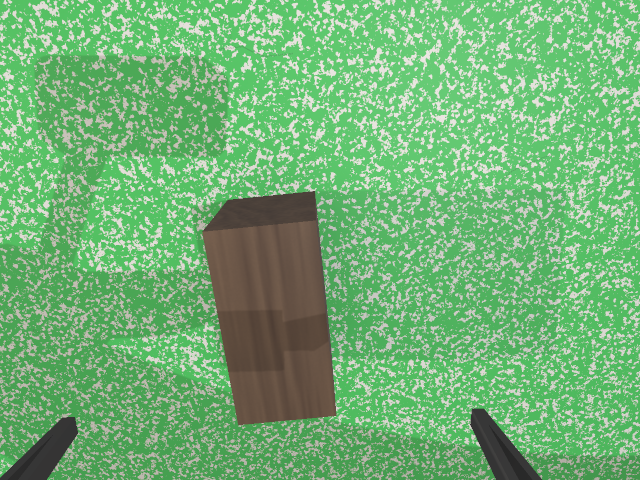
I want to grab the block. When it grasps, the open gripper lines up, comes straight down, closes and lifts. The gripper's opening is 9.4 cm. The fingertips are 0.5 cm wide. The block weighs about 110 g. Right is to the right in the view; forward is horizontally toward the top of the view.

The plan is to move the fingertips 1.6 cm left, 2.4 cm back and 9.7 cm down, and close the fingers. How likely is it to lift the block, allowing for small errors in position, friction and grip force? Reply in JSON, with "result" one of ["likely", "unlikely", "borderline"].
{"result": "likely"}

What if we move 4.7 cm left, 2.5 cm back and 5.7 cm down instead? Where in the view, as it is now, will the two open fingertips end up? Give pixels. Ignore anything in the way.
(36, 374) and (289, 369)

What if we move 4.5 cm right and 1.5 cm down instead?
(272, 385) and (617, 378)
